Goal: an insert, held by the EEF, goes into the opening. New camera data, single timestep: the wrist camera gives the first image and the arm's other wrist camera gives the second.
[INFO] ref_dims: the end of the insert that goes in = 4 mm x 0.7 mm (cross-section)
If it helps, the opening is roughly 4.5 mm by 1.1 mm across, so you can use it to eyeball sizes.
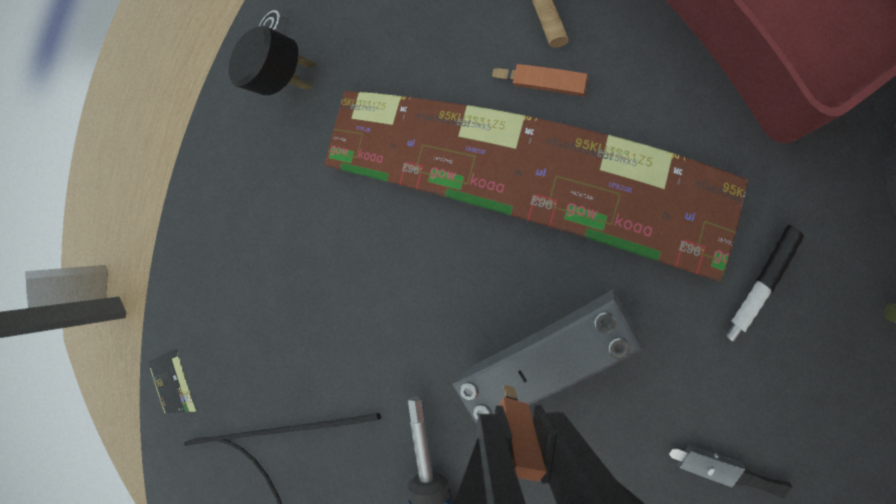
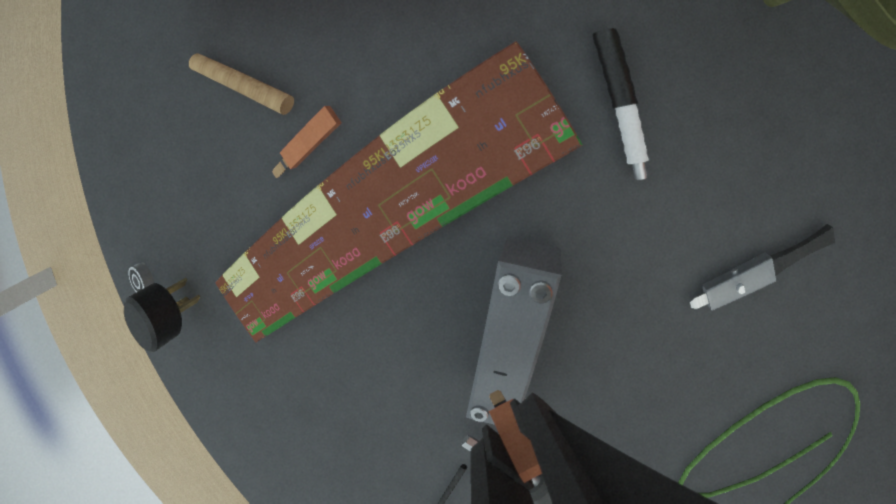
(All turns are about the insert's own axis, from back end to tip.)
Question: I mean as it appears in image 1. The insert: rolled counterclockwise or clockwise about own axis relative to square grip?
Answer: clockwise

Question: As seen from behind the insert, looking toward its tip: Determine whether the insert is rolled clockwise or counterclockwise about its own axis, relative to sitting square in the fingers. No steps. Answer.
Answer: clockwise

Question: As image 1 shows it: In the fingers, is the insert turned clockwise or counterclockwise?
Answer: clockwise

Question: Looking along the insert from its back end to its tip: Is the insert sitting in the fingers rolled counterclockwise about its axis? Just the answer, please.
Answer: no
